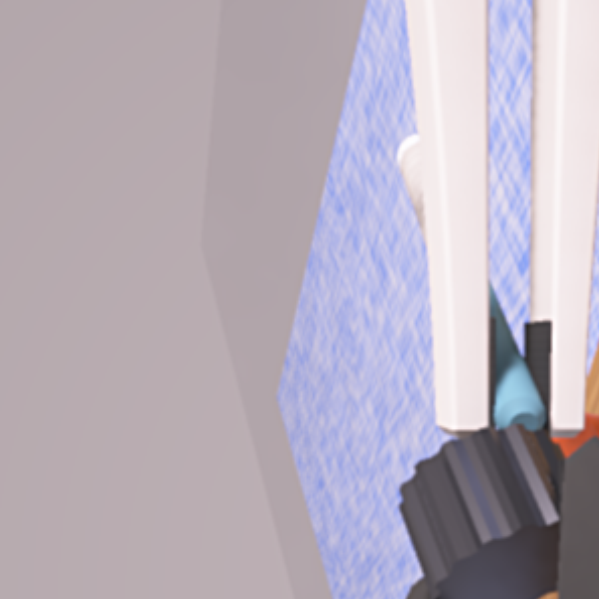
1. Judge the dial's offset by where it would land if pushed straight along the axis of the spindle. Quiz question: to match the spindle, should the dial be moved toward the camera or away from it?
Toward it
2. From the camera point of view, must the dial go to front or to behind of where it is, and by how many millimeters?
To front, 2.8 mm
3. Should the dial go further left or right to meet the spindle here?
right
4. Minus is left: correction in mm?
9.6 mm
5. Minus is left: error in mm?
-9.6 mm
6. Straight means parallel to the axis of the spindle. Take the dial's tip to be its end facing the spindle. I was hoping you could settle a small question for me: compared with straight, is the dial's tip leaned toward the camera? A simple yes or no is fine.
Yes
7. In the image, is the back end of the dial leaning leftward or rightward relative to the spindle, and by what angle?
Rightward, 4°
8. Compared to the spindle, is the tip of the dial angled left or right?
Left.
